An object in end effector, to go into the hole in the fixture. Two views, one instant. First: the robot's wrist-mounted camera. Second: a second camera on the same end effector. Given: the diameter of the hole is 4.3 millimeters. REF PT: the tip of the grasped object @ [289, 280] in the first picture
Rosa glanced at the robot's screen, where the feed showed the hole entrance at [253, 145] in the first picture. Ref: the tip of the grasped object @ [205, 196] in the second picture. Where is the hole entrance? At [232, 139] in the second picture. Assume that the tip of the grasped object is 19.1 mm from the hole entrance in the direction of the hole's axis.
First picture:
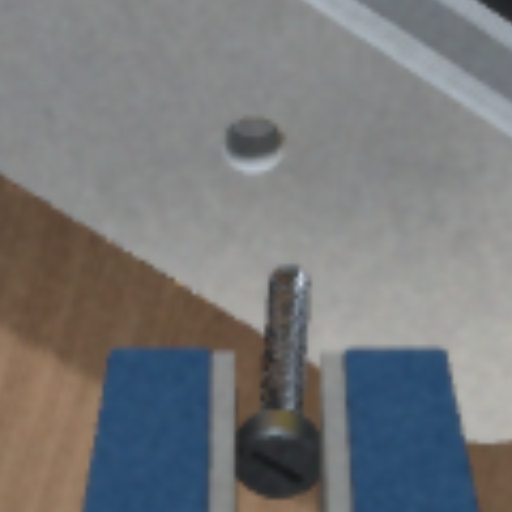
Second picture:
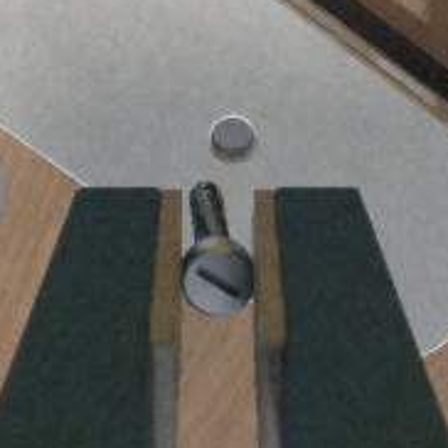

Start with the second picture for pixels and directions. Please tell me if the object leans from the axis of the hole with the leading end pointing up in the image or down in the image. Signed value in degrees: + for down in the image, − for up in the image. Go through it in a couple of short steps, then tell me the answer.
Leading end at [205, 196]
20 mm back along its center line: [217, 272]
If it were straight, that would be at [204, 265]
The difference has a component of 7.0 px down in the image
At about 12.36 px/mm, that's 7.0 / 12.36 = 0.6 mm
Its rear end leans asin(0.6 / 20) = 2° that way, so its leading end points up in the image
Answer: -2
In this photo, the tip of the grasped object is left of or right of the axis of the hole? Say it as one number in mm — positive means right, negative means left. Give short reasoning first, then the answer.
Leading end at [205, 196], hole at [232, 139]
Gap along the axis ≈ 19.1 mm
Pushed straight in, it lands at [206, 144]
Its miss has a component of 26.1 px left
Scale that way ≈ 10.05 px/mm
Offset = 26.1 / 10.05 = 2.6 mm
Answer: -2.6
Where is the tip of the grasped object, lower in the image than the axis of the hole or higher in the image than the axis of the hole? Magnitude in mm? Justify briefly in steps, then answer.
Leading end at [205, 196], hole at [232, 139]
Gap along the axis ≈ 19.1 mm
Pushed straight in, it lands at [206, 144]
Its miss has a component of 5.1 px down in the image
Scale that way ≈ 9.77 px/mm
Offset = 5.1 / 9.77 = 0.5 mm
Answer: 0.5 mm lower
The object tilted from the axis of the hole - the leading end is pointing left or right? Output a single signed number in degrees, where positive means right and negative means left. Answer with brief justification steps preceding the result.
Leading end at [205, 196]
20 mm back along its center line: [217, 272]
If it were straight, that would be at [204, 265]
The difference has a component of 12.5 px right
At about 12.99 px/mm, that's 12.5 / 12.99 = 1.0 mm
Its rear end leans asin(1.0 / 20) = 3° that way, so its leading end points left
Answer: -3
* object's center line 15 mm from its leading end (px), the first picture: [281, 402]
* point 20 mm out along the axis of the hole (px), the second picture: [235, 193]
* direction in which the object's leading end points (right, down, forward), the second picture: [-0.05, -0.29, 0.96]
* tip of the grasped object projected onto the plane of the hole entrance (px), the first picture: [287, 139]
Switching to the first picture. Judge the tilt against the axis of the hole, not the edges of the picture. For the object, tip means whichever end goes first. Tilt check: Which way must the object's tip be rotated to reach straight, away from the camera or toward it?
The tip must be rotated 2° toward the camera.
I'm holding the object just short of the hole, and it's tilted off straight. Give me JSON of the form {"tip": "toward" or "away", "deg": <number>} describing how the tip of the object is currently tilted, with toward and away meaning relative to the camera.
{"tip": "away", "deg": 2}
